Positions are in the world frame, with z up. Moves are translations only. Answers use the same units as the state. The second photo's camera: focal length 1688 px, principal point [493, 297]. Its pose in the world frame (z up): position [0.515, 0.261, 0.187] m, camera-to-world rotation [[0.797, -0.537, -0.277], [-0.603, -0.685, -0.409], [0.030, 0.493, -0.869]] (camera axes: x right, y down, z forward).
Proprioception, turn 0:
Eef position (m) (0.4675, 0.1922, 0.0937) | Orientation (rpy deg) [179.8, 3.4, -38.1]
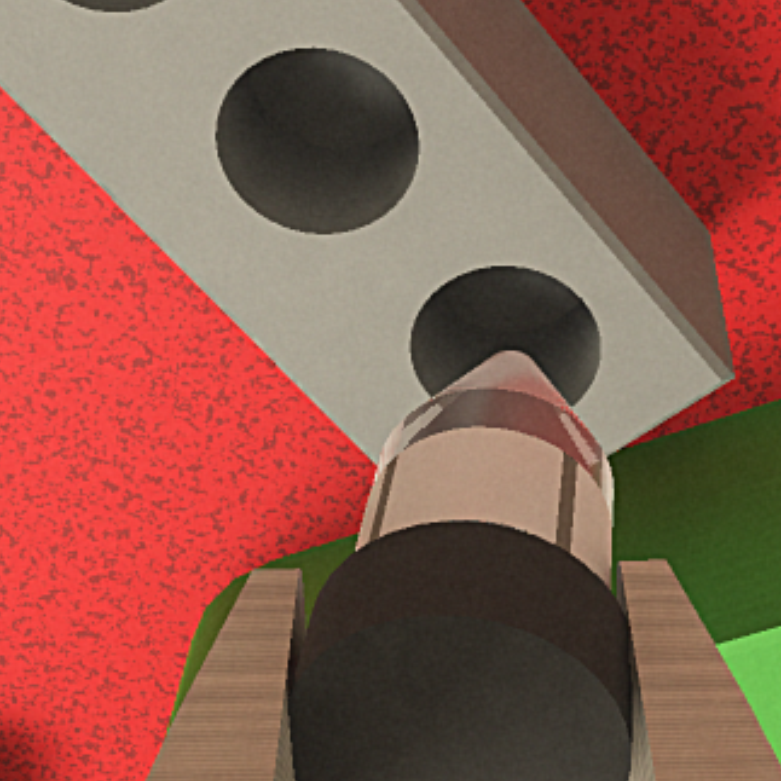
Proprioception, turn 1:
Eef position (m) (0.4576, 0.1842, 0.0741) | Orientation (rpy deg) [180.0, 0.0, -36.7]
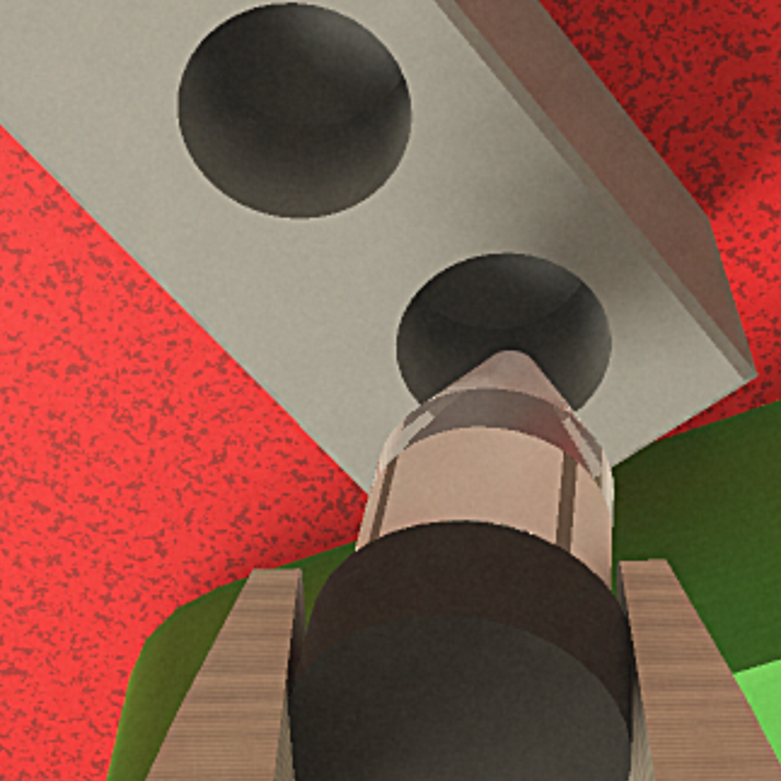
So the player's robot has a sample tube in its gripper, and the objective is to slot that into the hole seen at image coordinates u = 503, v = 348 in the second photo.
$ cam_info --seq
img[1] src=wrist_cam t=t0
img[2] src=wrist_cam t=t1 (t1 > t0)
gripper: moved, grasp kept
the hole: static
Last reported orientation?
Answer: [180.0, 0.0, -36.7]
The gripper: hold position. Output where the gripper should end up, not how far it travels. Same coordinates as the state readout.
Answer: (0.4576, 0.1842, 0.0741)
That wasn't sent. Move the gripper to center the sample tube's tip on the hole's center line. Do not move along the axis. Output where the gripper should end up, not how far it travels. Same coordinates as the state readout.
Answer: (0.4564, 0.1834, 0.0741)
